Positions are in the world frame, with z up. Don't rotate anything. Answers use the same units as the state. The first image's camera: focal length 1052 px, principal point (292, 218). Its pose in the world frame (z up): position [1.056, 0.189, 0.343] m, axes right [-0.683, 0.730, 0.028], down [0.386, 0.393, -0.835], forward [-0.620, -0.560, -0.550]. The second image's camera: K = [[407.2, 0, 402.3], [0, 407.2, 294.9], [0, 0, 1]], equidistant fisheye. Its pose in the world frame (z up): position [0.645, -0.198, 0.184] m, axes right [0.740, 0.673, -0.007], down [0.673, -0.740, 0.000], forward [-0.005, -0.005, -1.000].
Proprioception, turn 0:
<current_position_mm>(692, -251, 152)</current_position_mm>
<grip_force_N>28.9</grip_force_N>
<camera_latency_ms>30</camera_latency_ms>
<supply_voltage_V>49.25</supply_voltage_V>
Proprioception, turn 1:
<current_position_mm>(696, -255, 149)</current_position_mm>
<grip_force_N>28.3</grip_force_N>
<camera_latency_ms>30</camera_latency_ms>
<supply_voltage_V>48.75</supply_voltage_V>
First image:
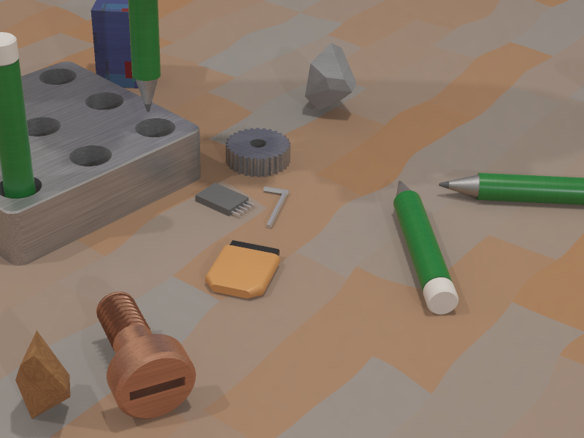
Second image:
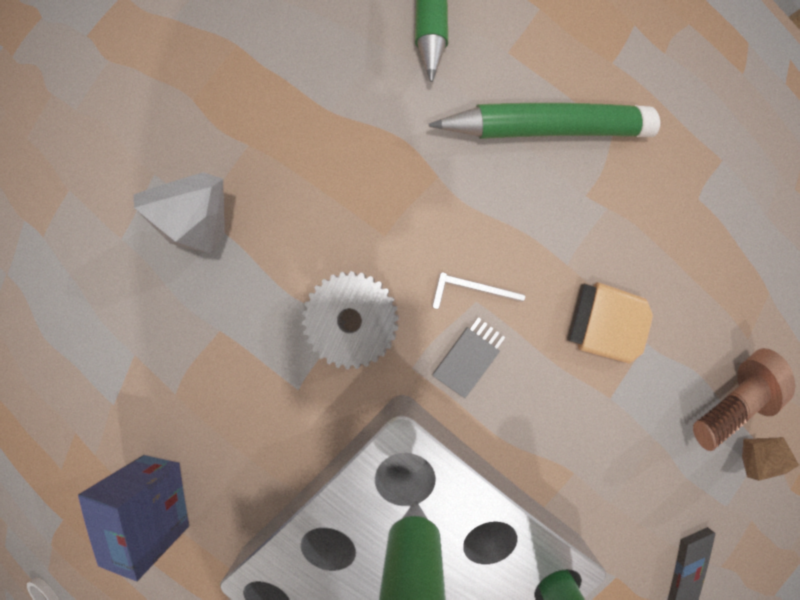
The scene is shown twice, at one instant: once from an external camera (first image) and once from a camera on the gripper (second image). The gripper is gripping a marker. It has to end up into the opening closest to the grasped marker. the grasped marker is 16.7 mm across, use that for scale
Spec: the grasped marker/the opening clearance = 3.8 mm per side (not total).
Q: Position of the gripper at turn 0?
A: (692, -251, 152)
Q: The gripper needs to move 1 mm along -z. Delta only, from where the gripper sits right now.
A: (0, 0, -1)
